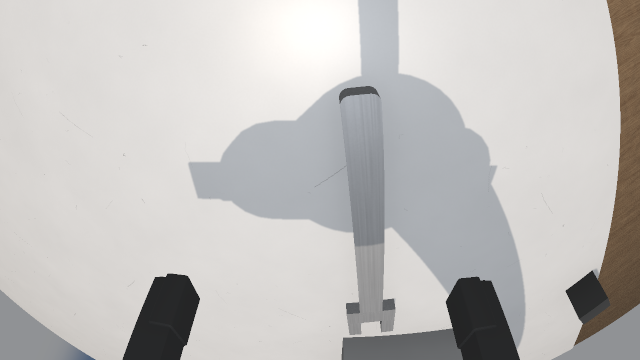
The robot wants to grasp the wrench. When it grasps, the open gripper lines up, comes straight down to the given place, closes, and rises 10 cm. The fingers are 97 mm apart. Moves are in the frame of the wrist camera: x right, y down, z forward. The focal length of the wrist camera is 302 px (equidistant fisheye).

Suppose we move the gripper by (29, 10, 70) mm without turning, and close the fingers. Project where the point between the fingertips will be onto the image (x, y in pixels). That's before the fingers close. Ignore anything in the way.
(371, 266)

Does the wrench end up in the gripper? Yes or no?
Yes

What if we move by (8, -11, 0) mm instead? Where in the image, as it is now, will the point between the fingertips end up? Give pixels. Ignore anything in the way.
(346, 265)

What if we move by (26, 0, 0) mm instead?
(393, 293)
